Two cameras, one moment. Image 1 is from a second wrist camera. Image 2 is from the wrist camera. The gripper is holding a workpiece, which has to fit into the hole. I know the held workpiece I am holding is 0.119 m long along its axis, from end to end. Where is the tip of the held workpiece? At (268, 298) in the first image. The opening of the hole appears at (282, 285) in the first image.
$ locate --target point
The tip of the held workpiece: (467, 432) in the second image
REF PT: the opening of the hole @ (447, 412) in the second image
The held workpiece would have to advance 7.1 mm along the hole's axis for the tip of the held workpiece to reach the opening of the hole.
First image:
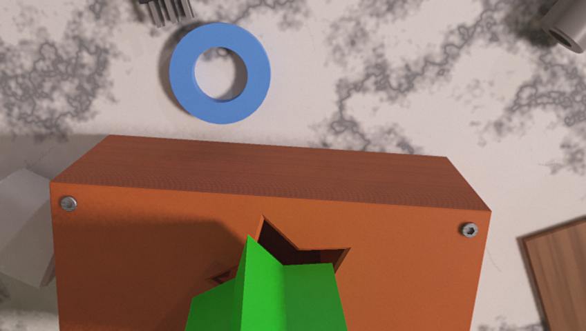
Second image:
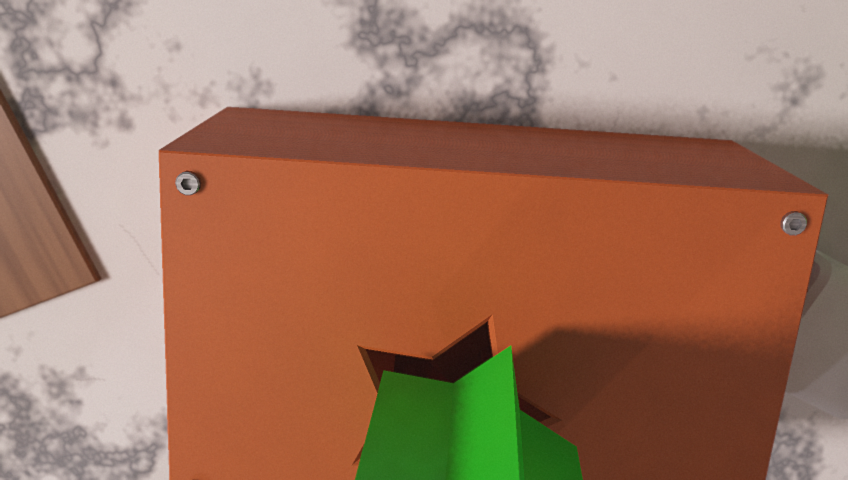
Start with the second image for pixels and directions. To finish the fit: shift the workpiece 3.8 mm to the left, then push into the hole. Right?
Not yet. Swing the workpiece's tail end 3.4° to the right, pivoting on its leading end. Then make that move, and slide it straight in.
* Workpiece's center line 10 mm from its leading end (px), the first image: (268, 318)
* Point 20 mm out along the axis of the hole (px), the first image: (280, 325)
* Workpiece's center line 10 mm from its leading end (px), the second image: (466, 462)
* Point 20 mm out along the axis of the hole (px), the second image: (448, 471)
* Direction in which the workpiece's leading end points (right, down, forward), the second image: [0.08, -0.30, 0.95]
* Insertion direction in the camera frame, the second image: [0.02, -0.30, 0.95]
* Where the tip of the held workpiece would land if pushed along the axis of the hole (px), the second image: (466, 413)
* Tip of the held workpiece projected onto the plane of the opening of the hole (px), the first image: (269, 284)
